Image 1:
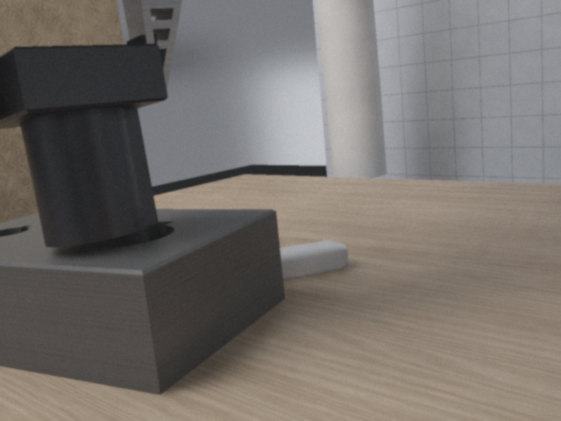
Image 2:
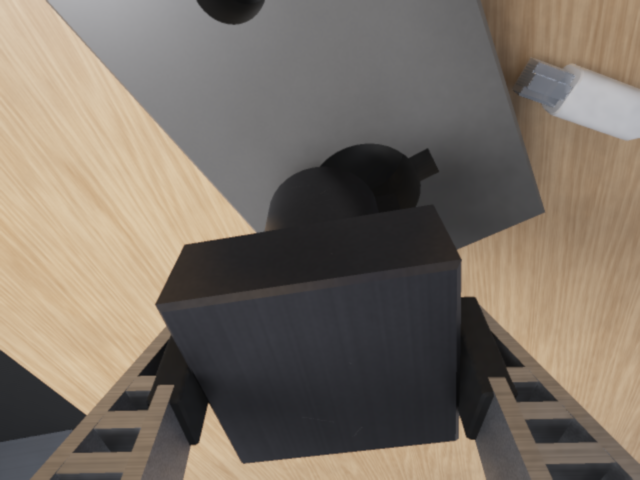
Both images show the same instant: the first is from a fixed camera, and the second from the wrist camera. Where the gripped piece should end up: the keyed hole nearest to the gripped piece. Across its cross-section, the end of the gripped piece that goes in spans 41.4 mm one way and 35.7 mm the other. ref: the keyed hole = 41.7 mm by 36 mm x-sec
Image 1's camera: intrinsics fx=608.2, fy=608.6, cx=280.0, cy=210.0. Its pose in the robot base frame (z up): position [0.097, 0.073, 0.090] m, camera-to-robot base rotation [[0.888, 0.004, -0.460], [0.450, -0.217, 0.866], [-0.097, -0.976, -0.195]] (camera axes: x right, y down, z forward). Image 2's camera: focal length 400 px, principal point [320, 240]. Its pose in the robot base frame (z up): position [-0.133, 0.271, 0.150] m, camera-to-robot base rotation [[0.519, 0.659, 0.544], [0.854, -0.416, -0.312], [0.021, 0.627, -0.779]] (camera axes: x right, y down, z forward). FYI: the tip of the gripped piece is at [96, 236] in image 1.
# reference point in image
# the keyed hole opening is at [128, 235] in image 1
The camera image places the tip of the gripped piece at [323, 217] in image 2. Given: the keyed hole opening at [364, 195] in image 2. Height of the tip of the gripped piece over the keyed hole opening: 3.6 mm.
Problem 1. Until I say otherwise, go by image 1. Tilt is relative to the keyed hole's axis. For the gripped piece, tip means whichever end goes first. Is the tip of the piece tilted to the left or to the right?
The tip is tilted to the right.
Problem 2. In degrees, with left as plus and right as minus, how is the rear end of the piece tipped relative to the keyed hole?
+2°
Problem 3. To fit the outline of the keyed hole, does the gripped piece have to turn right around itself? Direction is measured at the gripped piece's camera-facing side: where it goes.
yes
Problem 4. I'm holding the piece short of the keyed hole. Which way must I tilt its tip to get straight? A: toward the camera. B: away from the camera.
B
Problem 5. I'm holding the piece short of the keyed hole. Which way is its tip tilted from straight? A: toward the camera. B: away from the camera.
A
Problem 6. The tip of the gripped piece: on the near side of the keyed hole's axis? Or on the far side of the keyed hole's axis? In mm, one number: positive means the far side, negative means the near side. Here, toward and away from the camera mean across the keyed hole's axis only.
-9
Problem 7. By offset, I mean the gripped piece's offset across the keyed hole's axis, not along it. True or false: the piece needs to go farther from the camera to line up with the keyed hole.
True
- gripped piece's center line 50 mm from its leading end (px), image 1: [69, 99]
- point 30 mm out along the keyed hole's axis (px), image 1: [116, 158]
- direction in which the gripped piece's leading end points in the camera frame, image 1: [0.16, 0.98, 0.12]
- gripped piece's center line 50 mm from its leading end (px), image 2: [327, 331]
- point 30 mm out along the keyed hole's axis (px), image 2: [376, 256]
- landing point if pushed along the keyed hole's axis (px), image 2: [323, 211]
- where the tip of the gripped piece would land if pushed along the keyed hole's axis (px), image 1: [98, 245]
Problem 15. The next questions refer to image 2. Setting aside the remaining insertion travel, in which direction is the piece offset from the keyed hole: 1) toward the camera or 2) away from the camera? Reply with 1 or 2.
2
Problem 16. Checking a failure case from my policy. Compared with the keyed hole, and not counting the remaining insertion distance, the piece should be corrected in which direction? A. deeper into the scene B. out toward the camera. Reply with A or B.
B
